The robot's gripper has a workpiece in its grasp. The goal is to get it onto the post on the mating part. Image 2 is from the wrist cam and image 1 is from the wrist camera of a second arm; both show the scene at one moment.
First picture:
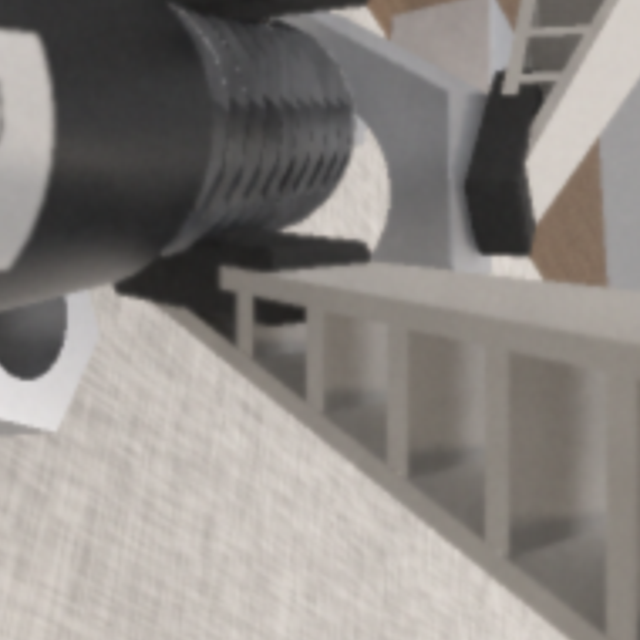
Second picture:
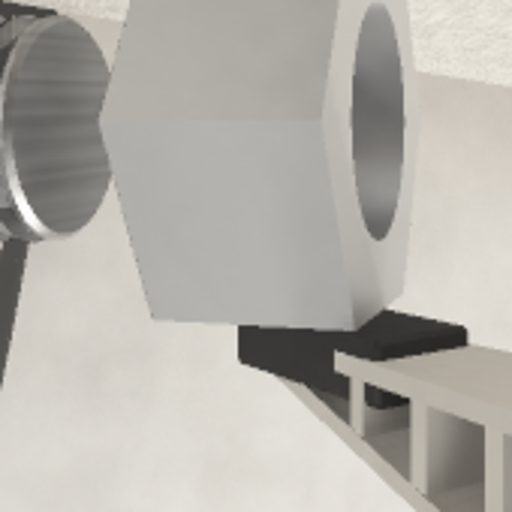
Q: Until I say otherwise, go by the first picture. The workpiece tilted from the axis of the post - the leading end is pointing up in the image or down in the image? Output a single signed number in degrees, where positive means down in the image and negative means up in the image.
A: 0
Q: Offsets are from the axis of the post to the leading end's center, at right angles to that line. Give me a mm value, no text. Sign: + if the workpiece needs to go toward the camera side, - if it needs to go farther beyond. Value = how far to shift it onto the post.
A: 1
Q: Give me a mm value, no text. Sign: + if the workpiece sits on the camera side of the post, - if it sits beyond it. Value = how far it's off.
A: -1
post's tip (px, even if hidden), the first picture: [257, 124]
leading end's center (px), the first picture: [288, 190]
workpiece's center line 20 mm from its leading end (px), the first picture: [343, 182]
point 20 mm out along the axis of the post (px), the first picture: [320, 124]
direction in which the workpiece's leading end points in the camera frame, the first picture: [-0.43, 0.00, -0.90]
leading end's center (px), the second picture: [193, 121]
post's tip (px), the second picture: [69, 127]
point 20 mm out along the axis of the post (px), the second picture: [253, 127]
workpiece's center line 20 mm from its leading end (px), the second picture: [376, 120]
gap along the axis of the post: 11 mm
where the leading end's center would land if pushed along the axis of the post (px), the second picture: [104, 121]
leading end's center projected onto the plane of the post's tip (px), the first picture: [253, 195]
